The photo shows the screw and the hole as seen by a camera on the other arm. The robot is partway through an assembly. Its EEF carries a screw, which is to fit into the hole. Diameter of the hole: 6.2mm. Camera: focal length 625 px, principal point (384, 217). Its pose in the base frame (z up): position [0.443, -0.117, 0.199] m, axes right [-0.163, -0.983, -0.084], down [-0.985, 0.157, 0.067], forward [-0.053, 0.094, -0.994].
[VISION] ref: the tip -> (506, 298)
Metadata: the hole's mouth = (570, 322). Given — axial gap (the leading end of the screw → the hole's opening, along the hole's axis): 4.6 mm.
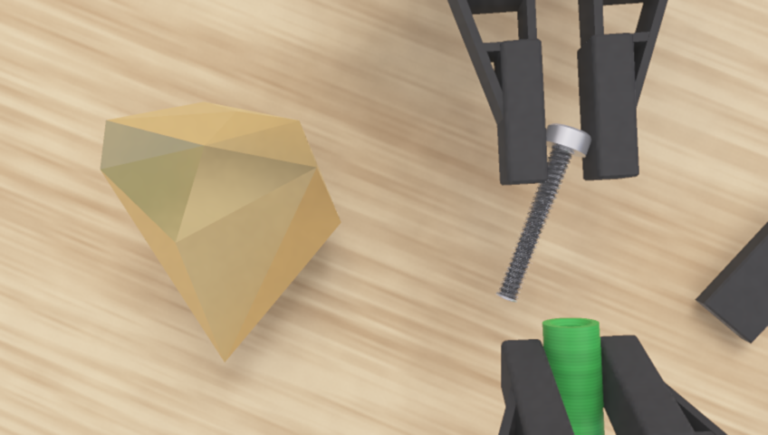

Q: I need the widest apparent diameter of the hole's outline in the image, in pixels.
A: 32 px
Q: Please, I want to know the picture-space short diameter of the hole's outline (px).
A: 6 px
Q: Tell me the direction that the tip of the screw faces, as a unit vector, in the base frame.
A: [-0.87, 0.49, 0.07]
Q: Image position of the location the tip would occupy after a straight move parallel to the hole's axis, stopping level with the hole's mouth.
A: (507, 320)
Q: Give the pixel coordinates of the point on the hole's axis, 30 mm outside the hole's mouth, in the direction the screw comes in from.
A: (563, 173)
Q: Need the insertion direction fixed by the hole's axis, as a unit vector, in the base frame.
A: [-0.99, 0.11, 0.05]
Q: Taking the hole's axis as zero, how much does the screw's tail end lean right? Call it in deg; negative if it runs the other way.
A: 23
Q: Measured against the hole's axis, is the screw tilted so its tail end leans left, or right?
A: right
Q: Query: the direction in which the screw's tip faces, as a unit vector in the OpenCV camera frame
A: [-0.35, 0.94, 0.03]
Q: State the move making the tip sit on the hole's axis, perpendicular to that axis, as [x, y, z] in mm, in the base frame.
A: [-1.1, -12.1, 4.6]
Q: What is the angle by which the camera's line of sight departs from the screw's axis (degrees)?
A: 86°
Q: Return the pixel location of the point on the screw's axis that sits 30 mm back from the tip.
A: (557, 165)
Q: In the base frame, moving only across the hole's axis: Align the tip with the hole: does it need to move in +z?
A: yes
